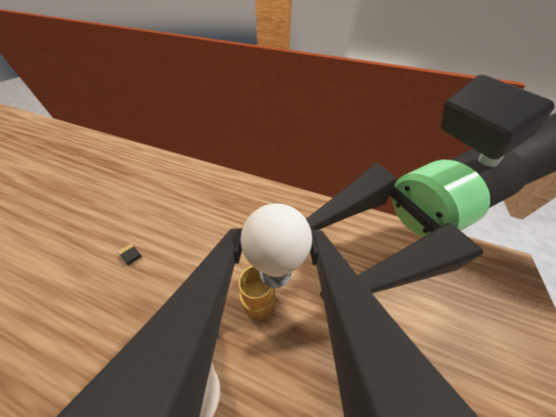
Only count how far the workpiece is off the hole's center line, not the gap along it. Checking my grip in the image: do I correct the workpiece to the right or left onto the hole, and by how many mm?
Left, 17 mm
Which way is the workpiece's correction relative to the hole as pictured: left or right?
Left
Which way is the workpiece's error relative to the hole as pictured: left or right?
Right
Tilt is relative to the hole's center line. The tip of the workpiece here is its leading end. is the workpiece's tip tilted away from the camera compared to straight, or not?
yes
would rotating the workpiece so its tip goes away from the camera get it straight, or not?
no
